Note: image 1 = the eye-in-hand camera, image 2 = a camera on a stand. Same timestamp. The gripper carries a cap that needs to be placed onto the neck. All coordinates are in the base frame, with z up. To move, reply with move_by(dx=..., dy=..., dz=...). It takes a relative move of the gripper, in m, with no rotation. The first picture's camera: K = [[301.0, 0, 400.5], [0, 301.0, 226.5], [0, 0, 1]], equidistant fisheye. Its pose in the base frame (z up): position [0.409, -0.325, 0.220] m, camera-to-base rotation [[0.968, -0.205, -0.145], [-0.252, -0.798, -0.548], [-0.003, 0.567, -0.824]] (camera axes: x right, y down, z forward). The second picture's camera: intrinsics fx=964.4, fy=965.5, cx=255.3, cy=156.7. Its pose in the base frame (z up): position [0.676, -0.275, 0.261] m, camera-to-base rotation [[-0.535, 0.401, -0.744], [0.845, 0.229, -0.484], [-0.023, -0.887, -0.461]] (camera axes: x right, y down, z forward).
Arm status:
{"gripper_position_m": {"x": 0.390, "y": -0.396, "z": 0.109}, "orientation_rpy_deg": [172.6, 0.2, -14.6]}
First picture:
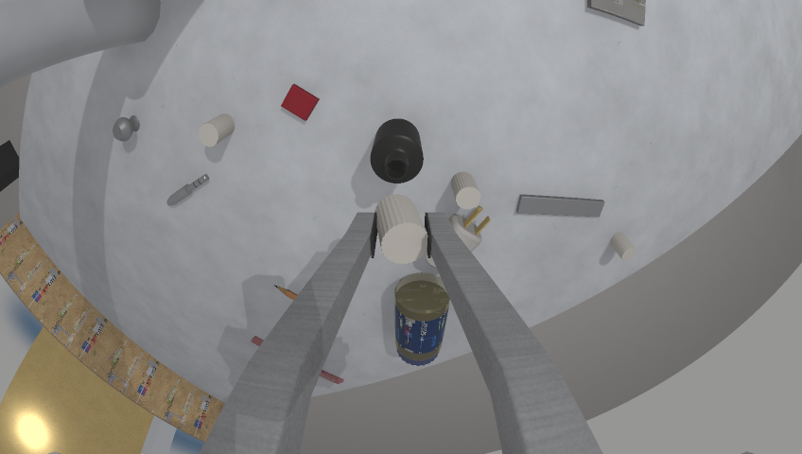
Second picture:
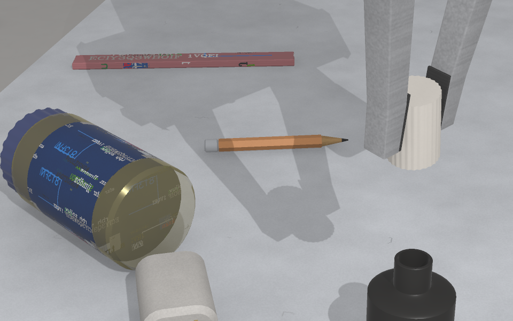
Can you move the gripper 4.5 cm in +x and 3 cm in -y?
move_by(dx=0.045, dy=-0.030, dz=0.000)

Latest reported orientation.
[172.6, 0.2, -14.6]
